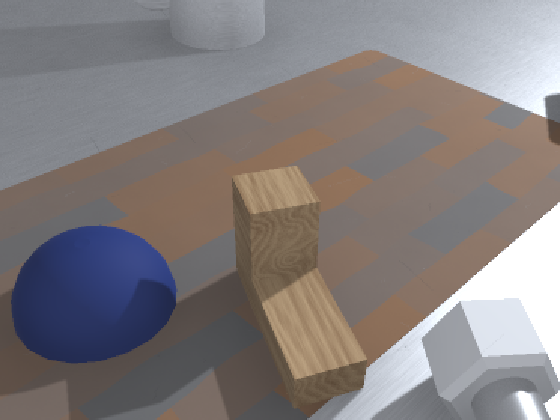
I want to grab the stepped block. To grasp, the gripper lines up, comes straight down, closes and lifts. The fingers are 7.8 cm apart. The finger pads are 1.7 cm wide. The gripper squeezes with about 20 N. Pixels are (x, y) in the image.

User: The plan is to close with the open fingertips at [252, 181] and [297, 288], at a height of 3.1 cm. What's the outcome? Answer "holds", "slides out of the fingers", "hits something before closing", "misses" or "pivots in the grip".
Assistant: holds
